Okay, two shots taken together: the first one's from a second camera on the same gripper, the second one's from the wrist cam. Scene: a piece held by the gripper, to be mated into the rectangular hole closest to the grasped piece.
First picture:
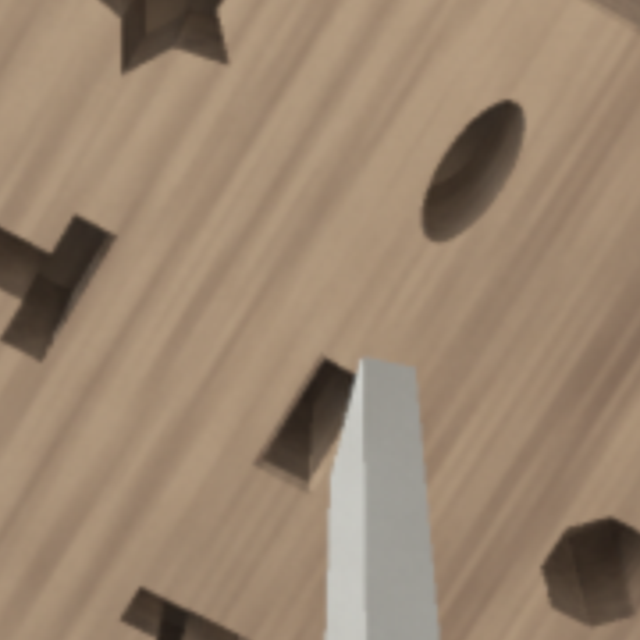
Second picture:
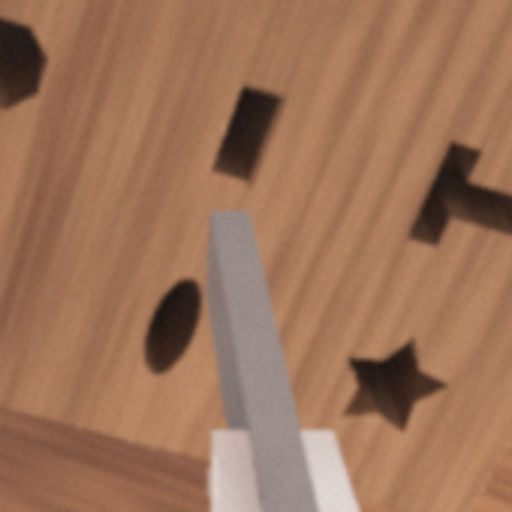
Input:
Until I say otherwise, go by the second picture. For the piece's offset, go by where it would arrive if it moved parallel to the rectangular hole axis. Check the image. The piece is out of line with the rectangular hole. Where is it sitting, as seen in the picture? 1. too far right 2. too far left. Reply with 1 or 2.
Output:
2
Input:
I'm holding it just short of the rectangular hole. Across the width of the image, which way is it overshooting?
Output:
To the left.
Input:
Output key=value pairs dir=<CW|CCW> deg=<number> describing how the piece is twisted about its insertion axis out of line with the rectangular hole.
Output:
dir=CCW deg=17
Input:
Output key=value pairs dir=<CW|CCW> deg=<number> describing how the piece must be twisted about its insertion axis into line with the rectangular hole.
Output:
dir=CW deg=17
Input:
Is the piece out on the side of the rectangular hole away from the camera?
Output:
Yes
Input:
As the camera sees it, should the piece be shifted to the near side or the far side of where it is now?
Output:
the near side
